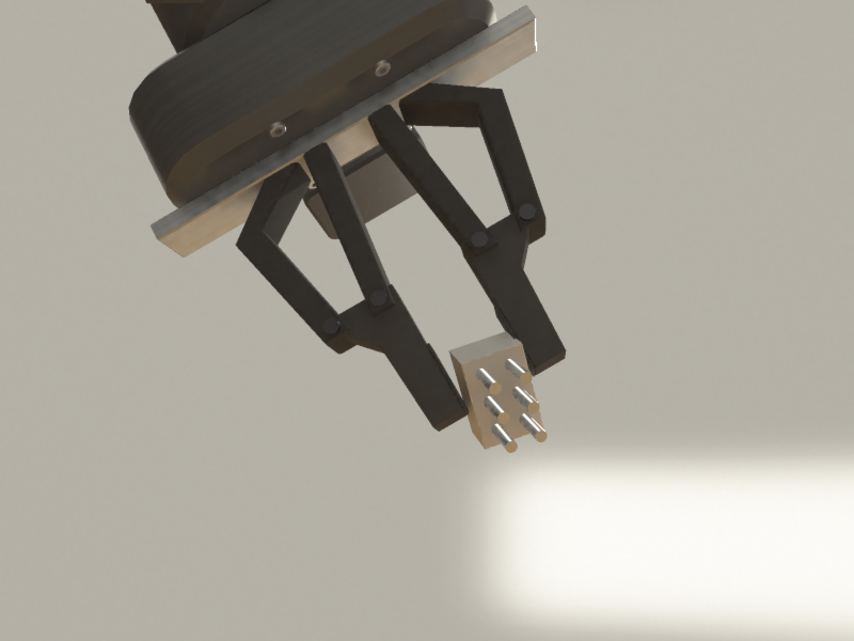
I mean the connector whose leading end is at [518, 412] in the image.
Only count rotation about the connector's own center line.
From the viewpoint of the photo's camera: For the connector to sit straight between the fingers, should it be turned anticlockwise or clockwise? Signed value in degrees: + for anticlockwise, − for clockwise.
14
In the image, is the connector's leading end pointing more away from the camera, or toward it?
Toward
